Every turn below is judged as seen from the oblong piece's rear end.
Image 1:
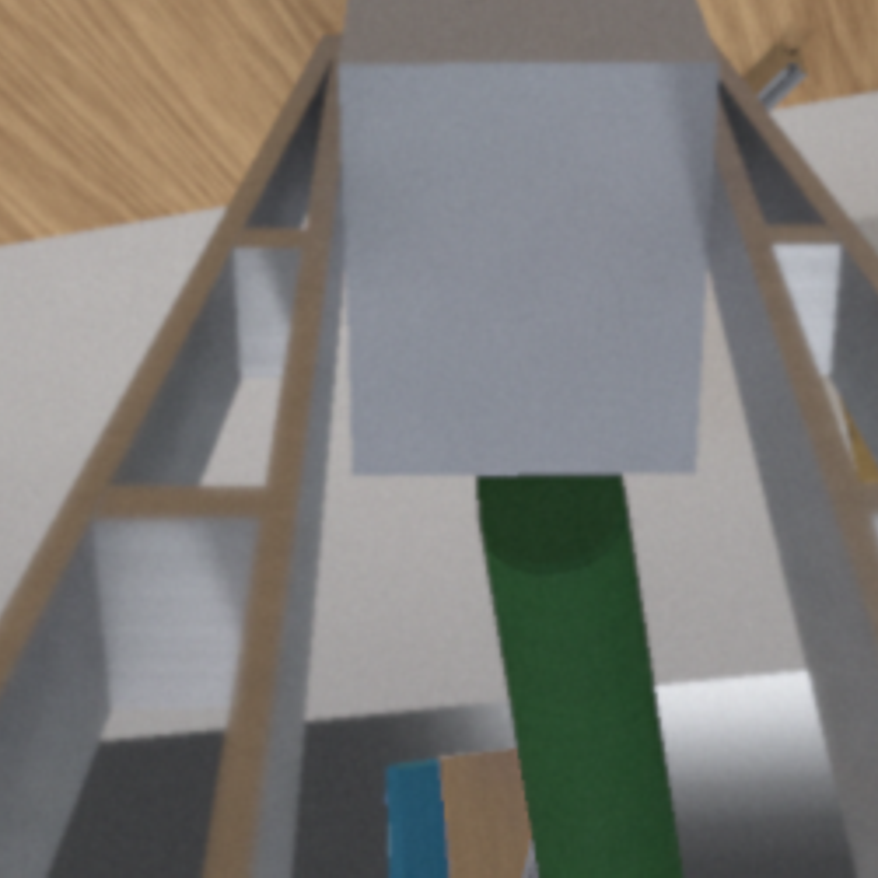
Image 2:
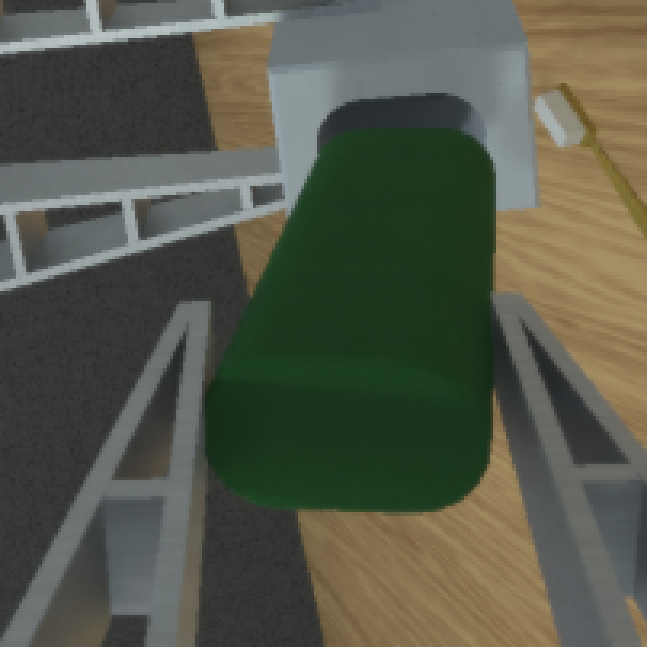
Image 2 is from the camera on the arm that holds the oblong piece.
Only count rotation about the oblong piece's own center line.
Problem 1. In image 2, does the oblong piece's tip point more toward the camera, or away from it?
away
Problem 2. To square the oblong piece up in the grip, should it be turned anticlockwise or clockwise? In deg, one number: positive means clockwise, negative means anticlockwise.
3
